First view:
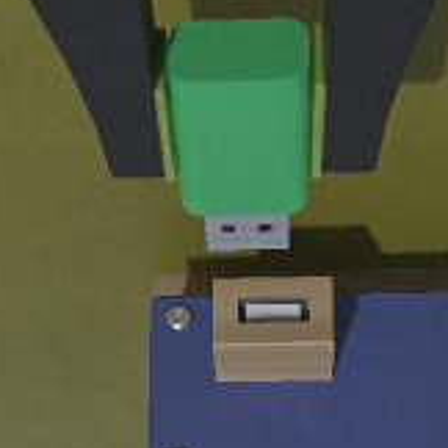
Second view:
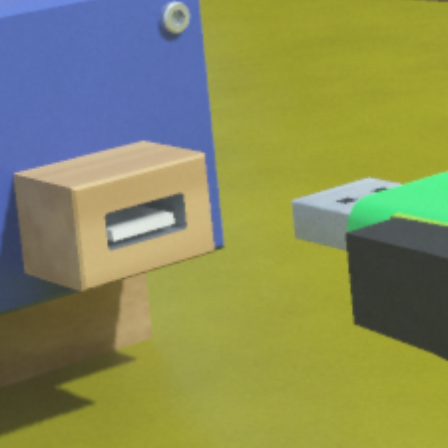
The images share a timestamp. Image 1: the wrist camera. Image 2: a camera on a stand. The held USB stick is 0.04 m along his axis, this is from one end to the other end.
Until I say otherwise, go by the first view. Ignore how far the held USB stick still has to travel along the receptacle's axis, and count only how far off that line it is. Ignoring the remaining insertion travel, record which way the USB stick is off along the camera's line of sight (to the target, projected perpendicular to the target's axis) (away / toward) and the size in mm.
Toward, 5.8 mm

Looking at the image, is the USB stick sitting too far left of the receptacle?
Yes
